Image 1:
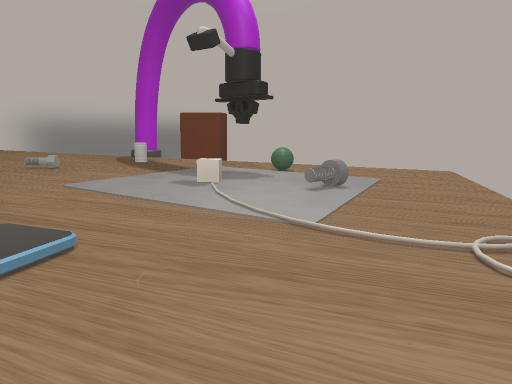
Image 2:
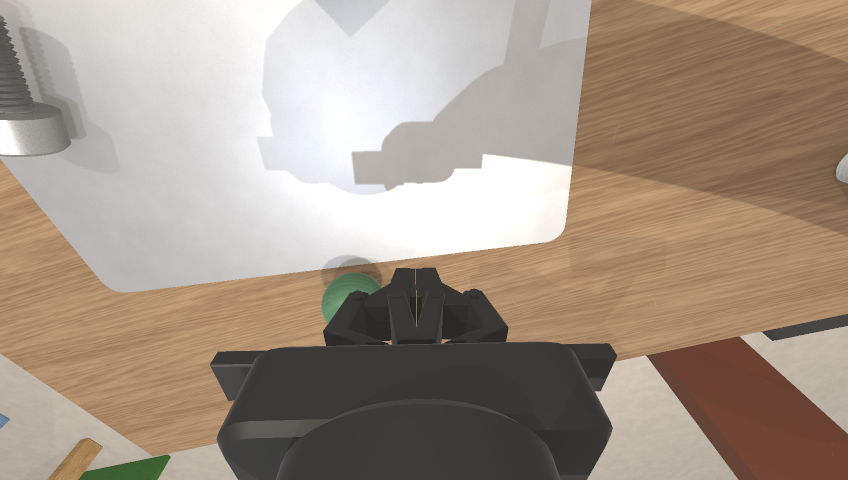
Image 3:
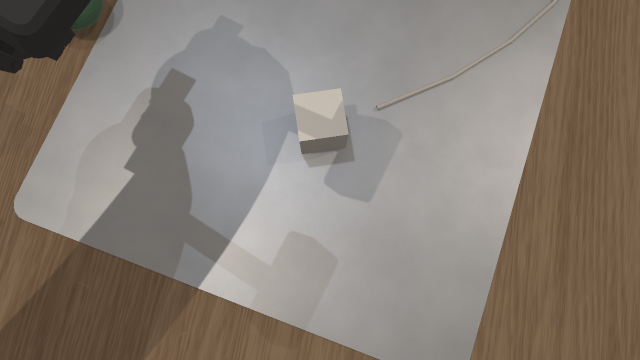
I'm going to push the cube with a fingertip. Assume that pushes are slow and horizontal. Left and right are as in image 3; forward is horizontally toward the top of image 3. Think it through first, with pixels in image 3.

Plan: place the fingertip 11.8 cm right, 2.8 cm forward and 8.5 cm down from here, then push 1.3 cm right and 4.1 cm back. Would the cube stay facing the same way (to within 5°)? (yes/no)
Center of mass: (320, 122)
Path: (284, 65) to (301, 117)
Looking along the push, its line passes 1.1 cm right of the center of mass.
Pushing on the right turns it counterclockwise.
Answer: no
